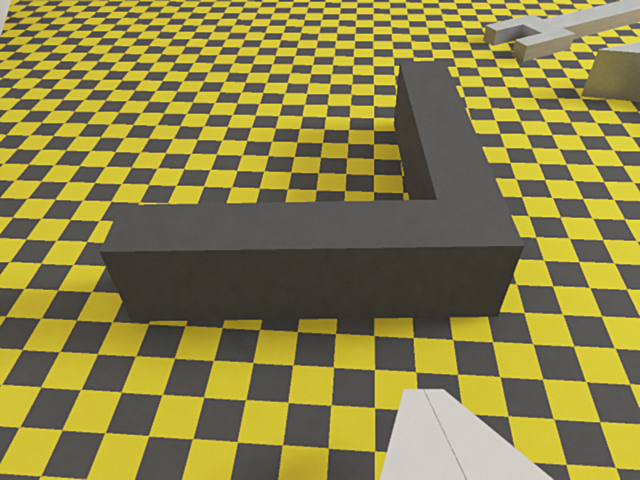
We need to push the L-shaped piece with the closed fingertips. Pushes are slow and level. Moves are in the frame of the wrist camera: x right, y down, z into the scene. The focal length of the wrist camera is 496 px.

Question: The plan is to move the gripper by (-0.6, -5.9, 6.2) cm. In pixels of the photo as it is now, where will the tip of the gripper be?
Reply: (370, 179)

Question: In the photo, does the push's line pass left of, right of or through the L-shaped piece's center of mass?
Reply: Through it

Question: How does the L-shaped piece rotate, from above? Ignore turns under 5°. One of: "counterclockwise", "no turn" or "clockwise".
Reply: no turn

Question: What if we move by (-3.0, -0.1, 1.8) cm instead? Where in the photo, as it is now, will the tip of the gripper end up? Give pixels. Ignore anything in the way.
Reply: (298, 375)
